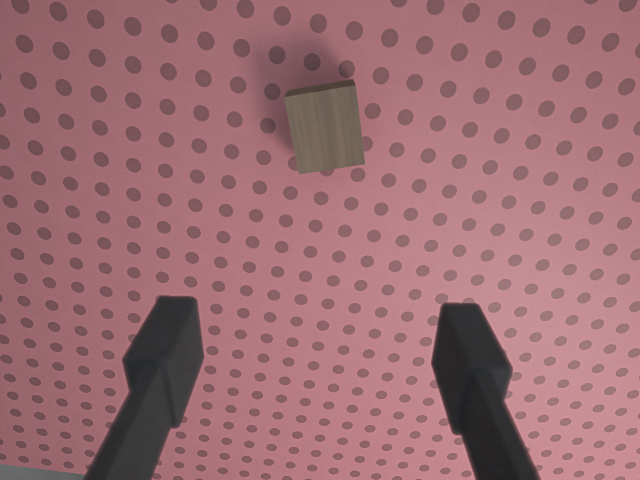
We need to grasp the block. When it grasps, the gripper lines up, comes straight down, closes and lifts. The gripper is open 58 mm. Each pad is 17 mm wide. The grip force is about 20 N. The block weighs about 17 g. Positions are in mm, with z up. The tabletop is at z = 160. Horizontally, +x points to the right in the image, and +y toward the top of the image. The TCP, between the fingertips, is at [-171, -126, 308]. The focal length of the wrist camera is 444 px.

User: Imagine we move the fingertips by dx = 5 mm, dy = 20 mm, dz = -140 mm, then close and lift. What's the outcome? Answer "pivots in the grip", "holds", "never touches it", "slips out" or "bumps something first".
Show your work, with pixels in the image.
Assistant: Open fingertips: [274, 125] and [388, 128]
Their height above the table: 8 mm
Way in: clear.
The fingers overlap it by 15 mm from their tips.
Width at the pads: 35 mm
Once gripped, the pads press on it about 5° from head-on.
Weight: about 17 g
Center of mass: [326, 126], 1 mm horizontally from the middle of where it's gripped
The pads can hold that.
Answer: holds
